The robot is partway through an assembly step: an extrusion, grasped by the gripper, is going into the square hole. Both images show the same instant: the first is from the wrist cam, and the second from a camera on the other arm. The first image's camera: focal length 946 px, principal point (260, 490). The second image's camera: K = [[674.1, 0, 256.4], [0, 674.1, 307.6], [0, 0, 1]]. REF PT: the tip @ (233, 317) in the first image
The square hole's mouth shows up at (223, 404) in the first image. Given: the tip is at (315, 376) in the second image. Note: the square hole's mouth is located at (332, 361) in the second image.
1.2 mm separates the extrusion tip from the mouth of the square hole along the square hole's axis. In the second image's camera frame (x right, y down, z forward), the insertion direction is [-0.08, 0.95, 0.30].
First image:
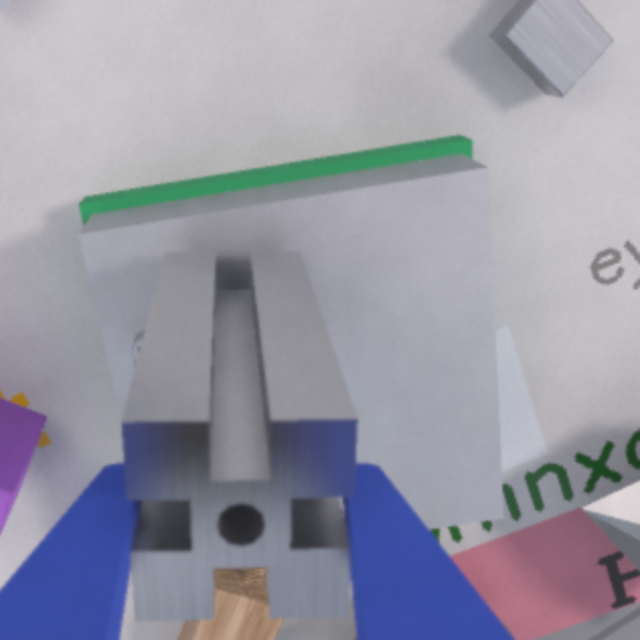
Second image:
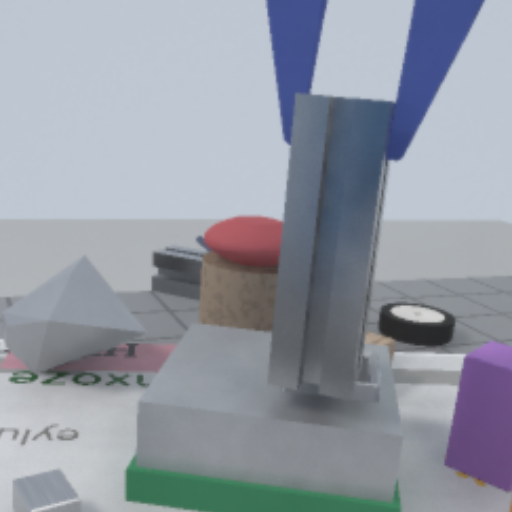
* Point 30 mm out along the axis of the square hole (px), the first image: (223, 454)
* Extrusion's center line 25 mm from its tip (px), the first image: (234, 351)
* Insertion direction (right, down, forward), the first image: [-0.04, -0.44, 0.90]
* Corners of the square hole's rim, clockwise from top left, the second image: (297, 344), (369, 352), (371, 381), (291, 371)
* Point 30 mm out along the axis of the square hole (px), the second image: (341, 290)
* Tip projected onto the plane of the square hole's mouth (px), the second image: (315, 379)
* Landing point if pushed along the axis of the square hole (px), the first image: (233, 316)
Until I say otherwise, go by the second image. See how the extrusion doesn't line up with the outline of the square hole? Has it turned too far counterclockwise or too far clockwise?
clockwise
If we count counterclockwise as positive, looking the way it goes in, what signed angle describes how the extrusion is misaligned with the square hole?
-8.7°
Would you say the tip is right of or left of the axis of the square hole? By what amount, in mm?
6 mm left
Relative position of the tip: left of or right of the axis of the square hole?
Left
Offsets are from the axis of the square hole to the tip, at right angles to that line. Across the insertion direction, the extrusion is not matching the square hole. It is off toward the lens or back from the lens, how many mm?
Toward the lens, 21 mm.
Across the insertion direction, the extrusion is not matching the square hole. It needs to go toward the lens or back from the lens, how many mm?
Back from the lens, 21 mm.
